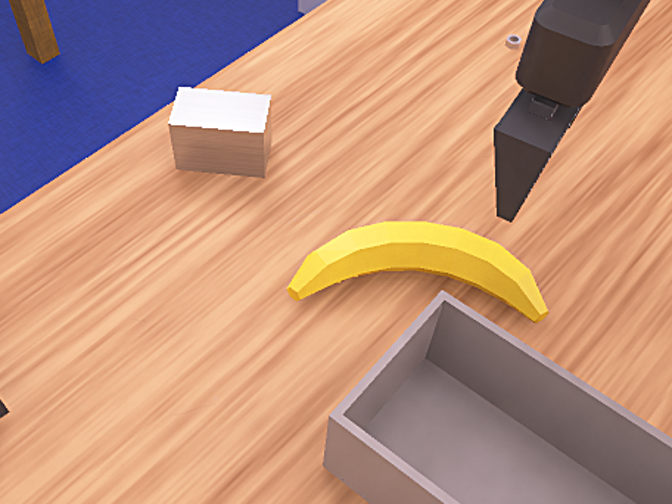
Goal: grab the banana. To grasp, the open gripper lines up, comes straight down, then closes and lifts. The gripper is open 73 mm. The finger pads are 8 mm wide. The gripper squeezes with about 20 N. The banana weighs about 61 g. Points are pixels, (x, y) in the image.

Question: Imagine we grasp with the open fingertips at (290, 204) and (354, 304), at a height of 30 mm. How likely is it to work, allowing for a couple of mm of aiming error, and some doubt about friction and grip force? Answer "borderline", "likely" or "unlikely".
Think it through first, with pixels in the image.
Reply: Way in: clear.
Between the pads: nothing. They close 9 mm short of it.
Answer: unlikely
